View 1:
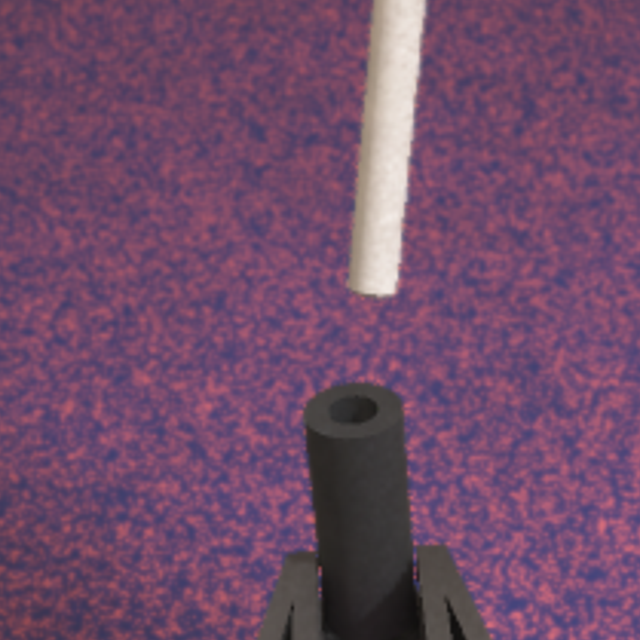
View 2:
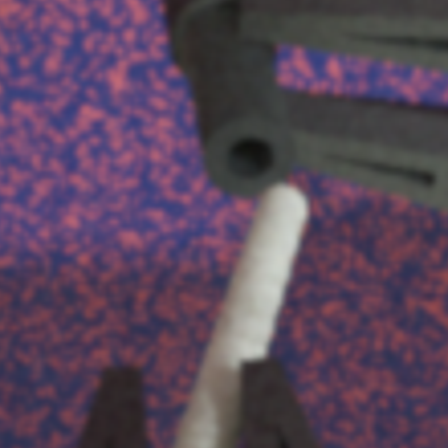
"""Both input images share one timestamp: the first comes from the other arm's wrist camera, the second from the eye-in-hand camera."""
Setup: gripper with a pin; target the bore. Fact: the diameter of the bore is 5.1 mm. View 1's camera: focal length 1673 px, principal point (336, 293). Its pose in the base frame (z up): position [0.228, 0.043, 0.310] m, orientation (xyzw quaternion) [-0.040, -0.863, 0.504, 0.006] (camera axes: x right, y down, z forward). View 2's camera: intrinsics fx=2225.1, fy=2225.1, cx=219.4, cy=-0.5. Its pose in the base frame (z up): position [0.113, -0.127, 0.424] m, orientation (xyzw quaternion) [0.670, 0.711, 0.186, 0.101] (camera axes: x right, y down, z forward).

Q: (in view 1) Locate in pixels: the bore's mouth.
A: (353, 410)

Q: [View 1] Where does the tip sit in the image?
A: (371, 292)

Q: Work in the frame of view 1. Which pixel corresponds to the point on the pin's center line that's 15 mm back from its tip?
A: (386, 133)

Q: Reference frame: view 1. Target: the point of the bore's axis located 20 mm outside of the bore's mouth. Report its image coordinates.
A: (337, 229)

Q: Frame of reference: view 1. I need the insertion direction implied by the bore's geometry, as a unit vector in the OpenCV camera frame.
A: [0.08, 0.87, 0.49]

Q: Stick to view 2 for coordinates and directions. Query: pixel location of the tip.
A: (282, 206)

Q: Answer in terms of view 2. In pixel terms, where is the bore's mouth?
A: (250, 158)

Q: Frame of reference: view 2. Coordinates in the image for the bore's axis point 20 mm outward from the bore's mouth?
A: (272, 263)

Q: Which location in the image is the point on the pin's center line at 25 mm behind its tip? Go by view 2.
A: (251, 303)

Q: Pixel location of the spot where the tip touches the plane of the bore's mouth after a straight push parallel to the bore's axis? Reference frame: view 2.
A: (266, 136)

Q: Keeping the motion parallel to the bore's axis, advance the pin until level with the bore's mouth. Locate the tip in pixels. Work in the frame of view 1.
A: (381, 415)

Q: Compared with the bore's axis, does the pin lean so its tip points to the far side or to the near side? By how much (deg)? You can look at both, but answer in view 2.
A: 14° to the far side

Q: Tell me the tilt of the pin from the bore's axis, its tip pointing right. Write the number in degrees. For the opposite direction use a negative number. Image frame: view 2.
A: 11

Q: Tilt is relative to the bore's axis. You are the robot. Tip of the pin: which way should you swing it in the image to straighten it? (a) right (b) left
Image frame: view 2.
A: b

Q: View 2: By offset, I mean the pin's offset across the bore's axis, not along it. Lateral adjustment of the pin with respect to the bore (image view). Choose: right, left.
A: Left

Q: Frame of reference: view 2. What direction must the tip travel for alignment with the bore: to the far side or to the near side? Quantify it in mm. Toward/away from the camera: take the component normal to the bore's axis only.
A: 2.1 mm to the far side

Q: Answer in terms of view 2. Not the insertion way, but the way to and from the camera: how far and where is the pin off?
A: 2.1 mm too close to the camera

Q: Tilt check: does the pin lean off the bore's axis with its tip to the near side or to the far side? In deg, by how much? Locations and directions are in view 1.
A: 15° to the near side

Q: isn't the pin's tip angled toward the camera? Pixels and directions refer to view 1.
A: yes
